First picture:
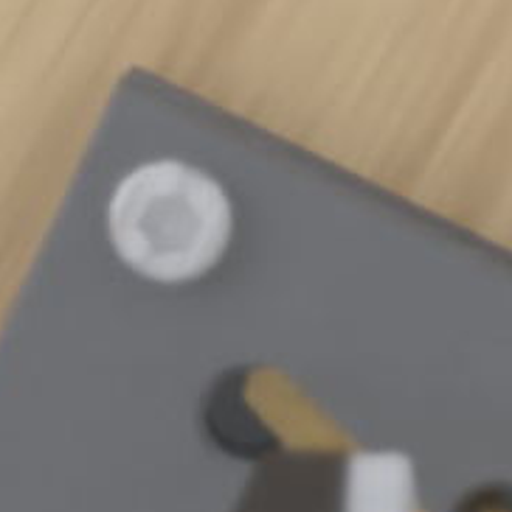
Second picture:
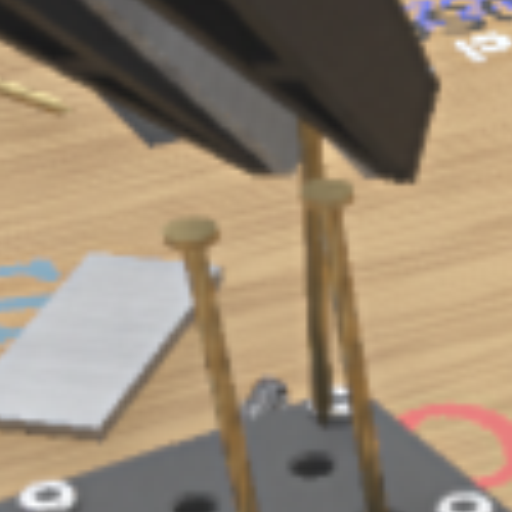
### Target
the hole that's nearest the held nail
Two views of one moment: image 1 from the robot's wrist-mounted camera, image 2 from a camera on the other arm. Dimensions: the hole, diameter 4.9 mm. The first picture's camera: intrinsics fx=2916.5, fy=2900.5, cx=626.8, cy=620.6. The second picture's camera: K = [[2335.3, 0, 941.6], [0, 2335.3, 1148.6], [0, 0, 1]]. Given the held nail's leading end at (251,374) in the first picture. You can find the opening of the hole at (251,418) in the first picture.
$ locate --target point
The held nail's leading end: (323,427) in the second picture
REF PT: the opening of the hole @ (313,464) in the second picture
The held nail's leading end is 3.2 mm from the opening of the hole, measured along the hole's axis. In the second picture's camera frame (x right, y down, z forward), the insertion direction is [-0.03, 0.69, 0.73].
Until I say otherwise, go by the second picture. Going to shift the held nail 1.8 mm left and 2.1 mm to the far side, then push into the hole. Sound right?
No. That move goes the wrong way. Swing the held nail's back end 6° left and 13° to the far side, pivoting on its leading end. Move the held nail 1.8 mm left and 2.1 mm to the near side. Then slide it straight in.
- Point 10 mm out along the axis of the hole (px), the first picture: (253,447)
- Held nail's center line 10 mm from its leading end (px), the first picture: (299,423)
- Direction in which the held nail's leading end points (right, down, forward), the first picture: [-0.35, -0.32, 0.88]
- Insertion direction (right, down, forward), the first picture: [-0.13, -0.21, 0.97]
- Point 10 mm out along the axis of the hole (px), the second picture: (298,383)
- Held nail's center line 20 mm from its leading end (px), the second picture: (316,282)
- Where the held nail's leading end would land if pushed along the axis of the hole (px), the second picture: (327,453)
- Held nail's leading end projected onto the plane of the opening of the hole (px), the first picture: (251,366)

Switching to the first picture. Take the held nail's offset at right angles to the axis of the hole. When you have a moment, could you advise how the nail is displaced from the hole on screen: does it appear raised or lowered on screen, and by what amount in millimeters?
Raised, 2.8 mm

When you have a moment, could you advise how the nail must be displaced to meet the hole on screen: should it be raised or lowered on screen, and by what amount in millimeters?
Lowered, 2.8 mm
